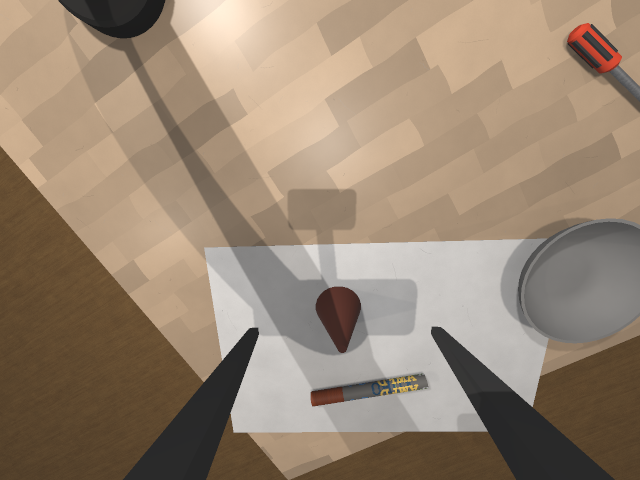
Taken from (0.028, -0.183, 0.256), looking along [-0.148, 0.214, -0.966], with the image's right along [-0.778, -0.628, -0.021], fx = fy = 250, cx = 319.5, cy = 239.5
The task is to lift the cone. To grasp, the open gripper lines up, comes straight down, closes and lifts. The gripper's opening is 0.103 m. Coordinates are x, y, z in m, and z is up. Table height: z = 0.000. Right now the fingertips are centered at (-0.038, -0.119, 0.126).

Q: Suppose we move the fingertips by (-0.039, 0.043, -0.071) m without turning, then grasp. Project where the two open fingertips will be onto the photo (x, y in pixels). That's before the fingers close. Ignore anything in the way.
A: (285, 338) and (396, 338)

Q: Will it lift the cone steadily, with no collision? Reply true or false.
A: true

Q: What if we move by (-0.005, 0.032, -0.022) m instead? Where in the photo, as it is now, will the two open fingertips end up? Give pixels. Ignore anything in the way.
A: (246, 345) and (390, 345)

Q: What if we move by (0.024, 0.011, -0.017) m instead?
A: (226, 306) and (382, 305)
